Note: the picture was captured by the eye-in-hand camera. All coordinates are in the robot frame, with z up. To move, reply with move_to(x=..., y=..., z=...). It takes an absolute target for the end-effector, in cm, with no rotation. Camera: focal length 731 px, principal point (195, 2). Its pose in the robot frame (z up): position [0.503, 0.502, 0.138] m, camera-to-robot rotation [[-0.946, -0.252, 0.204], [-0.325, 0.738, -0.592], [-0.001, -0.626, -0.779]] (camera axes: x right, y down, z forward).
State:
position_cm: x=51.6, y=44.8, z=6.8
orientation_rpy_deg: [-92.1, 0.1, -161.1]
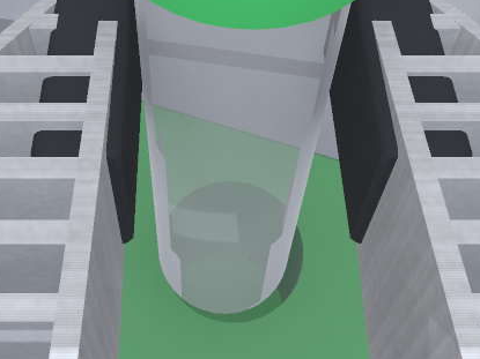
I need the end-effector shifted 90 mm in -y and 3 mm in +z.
move_to(x=51.6, y=35.8, z=7.1)
